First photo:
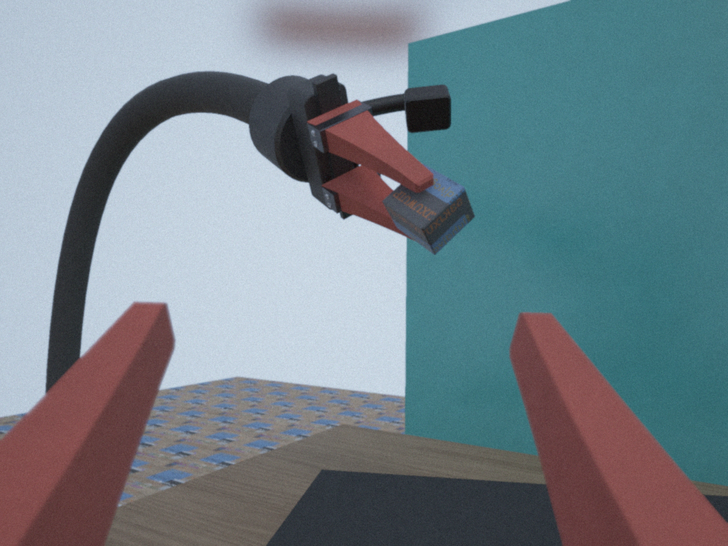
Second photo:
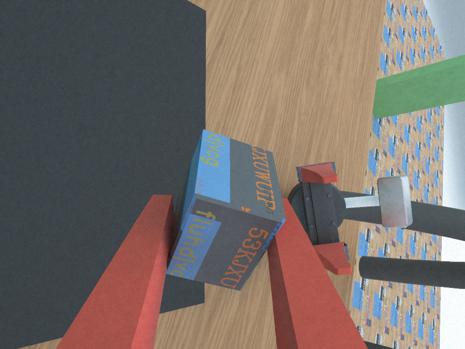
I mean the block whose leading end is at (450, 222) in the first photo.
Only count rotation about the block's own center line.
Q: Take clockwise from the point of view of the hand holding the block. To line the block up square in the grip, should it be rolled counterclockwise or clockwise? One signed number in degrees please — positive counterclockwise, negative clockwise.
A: +18
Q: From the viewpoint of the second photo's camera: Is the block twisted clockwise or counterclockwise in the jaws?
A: Clockwise
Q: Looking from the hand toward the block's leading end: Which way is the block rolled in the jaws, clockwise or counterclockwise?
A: Clockwise
